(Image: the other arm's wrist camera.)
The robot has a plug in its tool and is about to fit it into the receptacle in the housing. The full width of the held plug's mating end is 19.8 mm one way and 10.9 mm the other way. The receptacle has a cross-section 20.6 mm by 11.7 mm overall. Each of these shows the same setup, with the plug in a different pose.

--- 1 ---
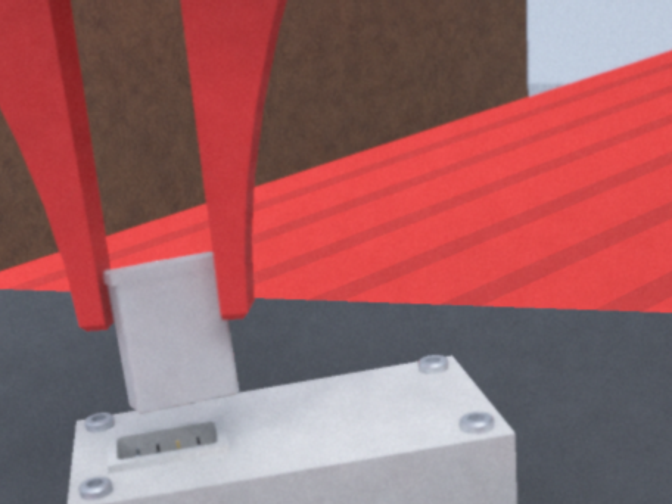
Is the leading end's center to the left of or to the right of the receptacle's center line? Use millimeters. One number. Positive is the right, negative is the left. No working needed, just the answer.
5
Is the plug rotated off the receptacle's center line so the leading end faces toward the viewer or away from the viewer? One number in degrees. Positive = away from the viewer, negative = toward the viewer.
-10
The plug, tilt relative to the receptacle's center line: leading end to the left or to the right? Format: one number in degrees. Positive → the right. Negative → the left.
-1
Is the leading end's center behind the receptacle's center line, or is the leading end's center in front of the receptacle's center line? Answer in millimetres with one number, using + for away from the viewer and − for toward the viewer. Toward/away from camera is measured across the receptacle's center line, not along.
-7

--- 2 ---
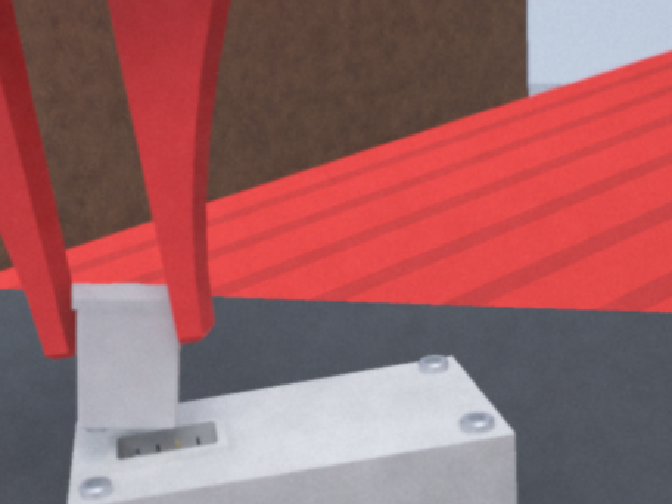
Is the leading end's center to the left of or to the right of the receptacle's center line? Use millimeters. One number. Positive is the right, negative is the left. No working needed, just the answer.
-7
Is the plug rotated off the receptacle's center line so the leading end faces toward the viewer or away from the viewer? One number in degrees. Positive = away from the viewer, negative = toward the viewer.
0
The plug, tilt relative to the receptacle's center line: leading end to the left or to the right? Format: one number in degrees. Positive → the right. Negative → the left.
-12
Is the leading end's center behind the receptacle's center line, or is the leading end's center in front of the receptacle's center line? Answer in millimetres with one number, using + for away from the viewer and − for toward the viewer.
2

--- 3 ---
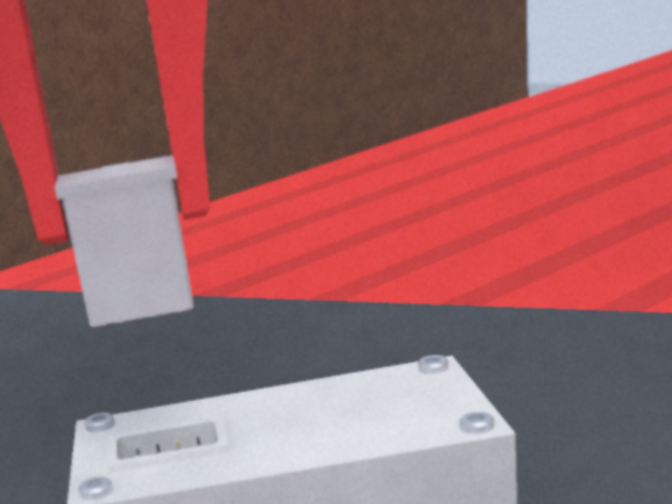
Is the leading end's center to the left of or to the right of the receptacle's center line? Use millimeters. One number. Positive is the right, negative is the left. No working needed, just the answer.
0
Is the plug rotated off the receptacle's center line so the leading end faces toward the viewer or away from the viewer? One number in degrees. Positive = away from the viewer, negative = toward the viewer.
0
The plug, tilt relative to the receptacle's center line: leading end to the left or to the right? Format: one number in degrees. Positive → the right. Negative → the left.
0
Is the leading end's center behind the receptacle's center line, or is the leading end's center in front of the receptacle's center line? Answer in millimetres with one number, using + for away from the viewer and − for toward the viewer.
0

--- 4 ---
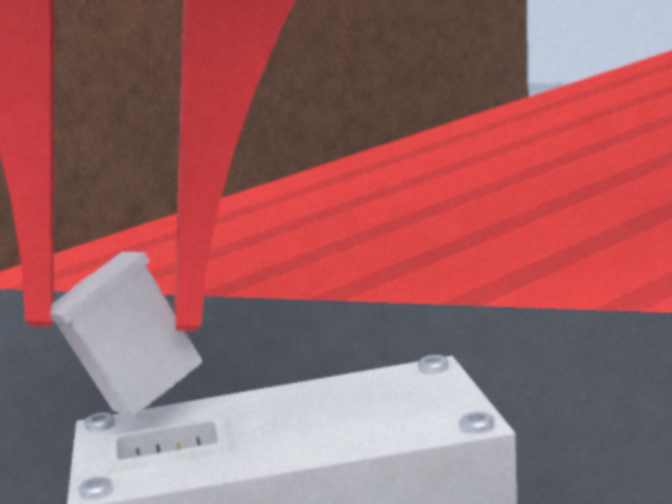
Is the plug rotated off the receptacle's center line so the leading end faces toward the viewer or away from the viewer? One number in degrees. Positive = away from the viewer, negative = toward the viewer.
1
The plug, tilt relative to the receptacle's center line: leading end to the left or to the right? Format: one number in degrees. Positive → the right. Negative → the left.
20
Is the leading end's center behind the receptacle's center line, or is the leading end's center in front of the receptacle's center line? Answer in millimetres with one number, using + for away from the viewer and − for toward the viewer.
14

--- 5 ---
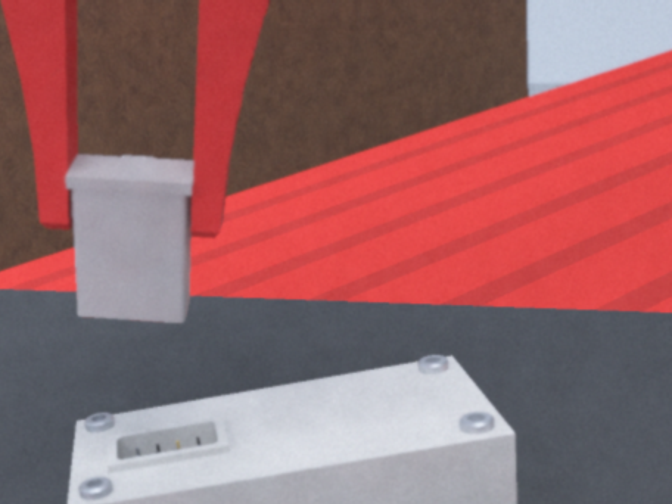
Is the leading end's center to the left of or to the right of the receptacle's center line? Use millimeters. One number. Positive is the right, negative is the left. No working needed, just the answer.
-1
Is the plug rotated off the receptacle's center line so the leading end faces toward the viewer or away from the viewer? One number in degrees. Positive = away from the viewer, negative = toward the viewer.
10
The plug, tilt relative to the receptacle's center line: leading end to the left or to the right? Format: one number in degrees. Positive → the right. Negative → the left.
-10
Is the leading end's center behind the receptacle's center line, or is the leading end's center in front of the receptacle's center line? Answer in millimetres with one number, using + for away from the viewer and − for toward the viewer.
-5

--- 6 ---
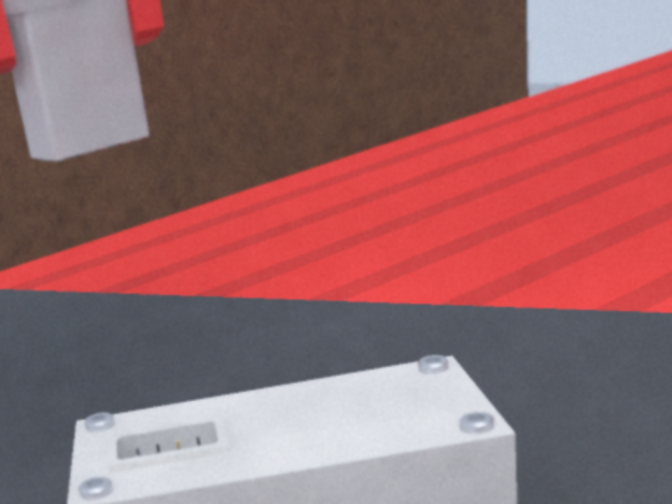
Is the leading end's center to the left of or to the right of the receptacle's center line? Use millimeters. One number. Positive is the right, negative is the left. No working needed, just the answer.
-4
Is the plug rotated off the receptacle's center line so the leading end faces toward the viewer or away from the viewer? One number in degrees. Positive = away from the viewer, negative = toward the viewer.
0
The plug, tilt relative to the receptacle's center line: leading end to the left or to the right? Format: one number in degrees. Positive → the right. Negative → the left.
0
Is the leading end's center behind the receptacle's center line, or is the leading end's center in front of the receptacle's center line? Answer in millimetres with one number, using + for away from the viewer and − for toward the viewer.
5

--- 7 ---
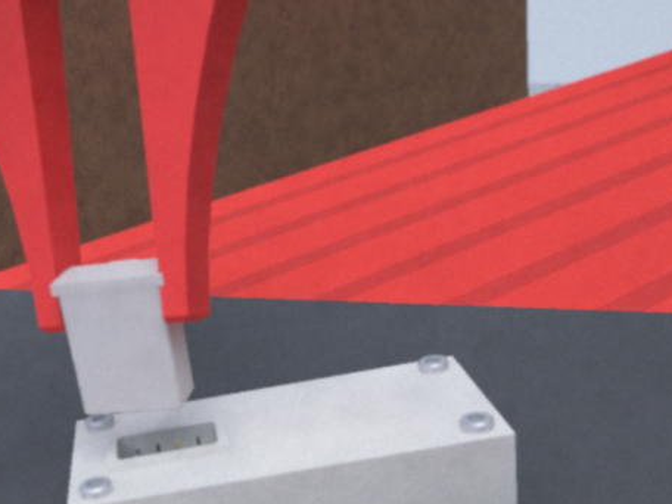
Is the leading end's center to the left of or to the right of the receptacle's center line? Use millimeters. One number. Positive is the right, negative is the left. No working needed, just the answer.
-4
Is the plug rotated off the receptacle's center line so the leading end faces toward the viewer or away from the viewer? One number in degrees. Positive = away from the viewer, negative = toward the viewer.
0
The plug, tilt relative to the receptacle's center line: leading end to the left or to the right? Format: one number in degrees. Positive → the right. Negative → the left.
0
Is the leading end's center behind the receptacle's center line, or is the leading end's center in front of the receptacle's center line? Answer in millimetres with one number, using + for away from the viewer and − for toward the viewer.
-4
